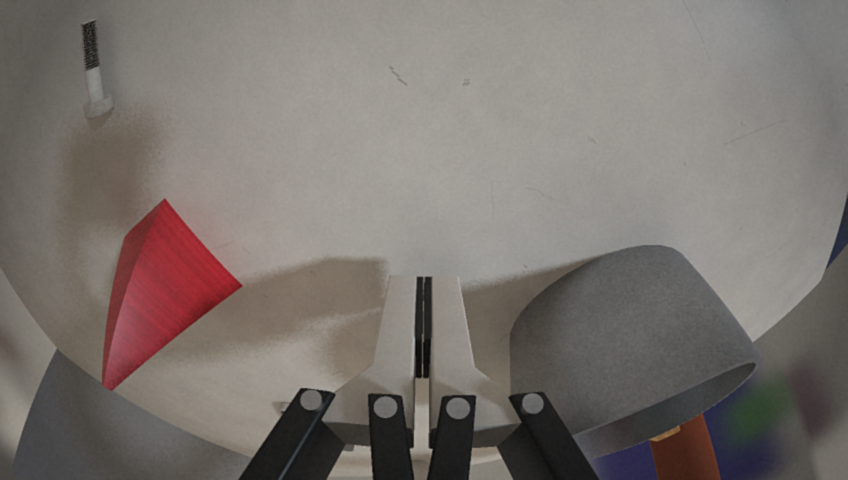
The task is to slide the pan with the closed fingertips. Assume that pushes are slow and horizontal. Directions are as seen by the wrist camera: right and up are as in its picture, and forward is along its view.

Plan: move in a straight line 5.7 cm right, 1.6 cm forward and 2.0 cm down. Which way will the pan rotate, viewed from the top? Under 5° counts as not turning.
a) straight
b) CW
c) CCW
a

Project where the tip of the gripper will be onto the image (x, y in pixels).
[570, 338]

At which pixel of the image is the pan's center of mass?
[624, 366]

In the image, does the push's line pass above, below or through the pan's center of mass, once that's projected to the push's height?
Through it
